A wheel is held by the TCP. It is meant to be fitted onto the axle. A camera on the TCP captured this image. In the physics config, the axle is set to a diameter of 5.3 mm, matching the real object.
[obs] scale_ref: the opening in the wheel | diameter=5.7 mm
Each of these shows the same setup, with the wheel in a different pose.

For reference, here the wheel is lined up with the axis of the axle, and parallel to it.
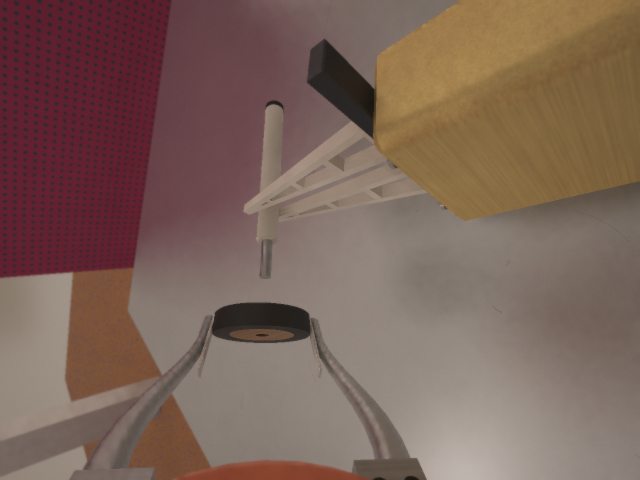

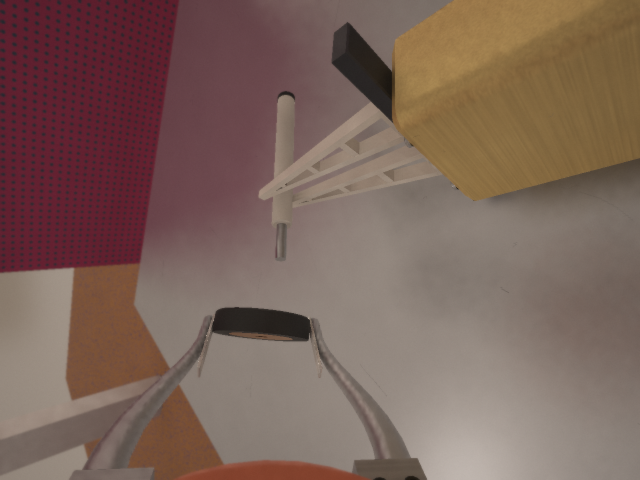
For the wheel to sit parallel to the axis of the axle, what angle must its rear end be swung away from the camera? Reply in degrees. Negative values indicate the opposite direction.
-6

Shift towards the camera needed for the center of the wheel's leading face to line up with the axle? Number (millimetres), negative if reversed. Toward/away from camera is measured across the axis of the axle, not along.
-1
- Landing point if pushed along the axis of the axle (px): [267, 257]

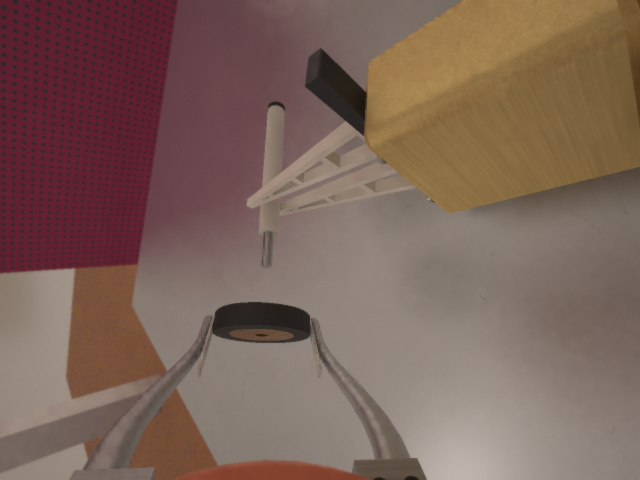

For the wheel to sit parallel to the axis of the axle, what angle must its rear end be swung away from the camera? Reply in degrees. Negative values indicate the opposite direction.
0

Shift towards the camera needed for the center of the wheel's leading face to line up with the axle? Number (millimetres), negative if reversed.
-9
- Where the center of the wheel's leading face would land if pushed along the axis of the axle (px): [266, 259]

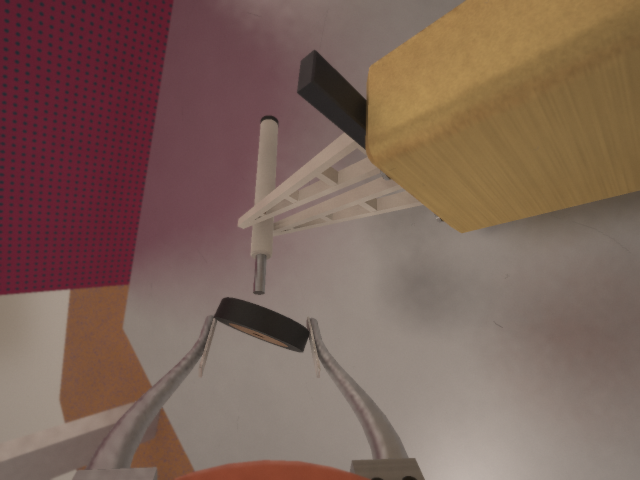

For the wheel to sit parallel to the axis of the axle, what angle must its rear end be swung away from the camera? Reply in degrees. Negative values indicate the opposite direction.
-8

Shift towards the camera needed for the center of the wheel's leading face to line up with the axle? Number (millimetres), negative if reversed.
1
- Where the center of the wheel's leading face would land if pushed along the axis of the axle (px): [267, 293]

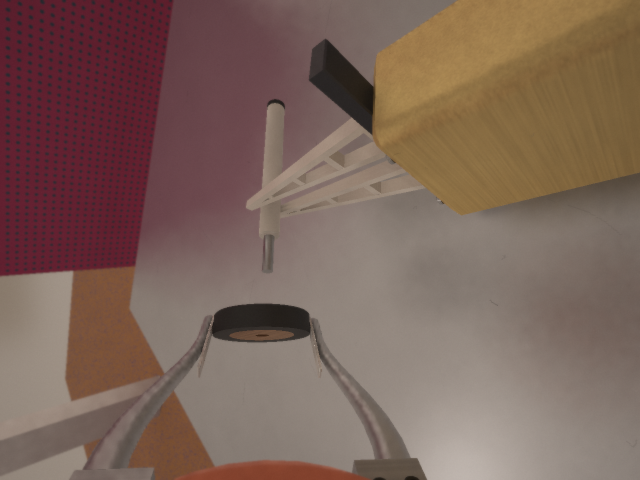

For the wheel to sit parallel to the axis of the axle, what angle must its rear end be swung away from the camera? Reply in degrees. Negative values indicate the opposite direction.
-1

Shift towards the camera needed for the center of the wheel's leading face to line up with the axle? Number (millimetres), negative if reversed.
-2
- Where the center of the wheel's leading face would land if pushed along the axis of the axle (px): [265, 269]

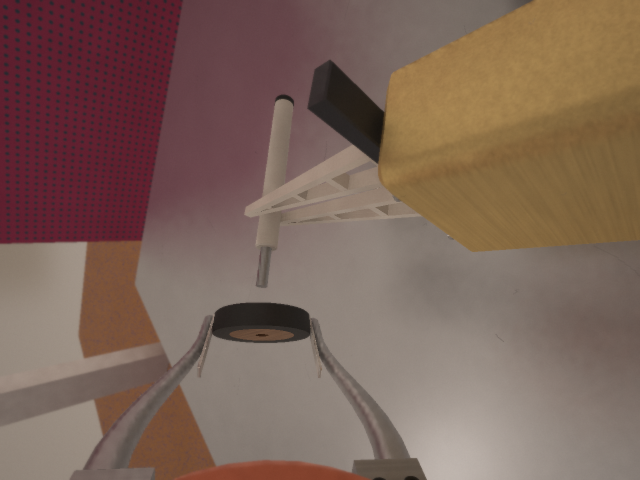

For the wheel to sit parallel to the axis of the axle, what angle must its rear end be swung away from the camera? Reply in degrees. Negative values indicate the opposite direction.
5

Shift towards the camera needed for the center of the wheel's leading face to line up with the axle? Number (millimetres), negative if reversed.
1
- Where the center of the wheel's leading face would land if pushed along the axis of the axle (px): [266, 287]

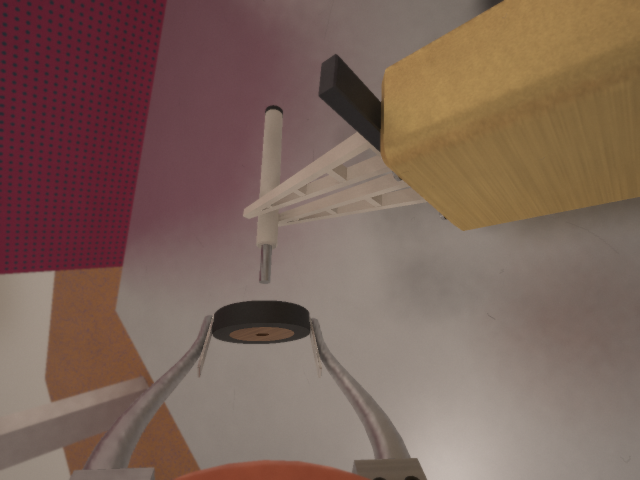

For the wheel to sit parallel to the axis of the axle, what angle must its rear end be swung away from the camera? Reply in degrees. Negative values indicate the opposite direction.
2

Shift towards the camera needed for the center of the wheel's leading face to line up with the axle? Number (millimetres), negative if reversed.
-2
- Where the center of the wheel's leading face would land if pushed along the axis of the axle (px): [264, 280]

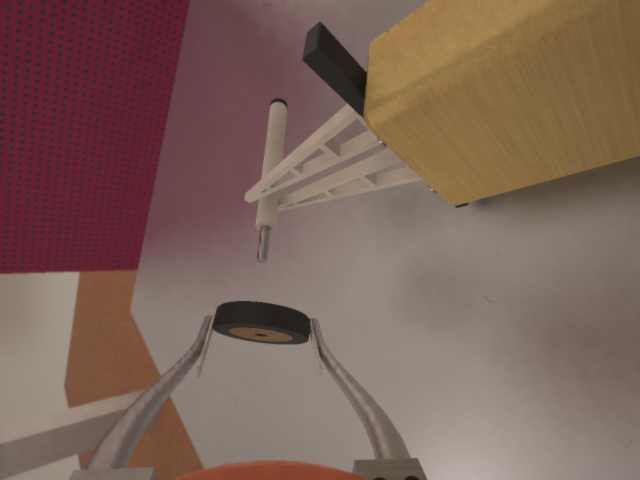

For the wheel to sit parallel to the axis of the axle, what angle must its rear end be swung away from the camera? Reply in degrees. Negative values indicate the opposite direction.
-2

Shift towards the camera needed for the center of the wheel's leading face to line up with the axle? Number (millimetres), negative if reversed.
-1
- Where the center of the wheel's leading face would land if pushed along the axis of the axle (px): [269, 260]
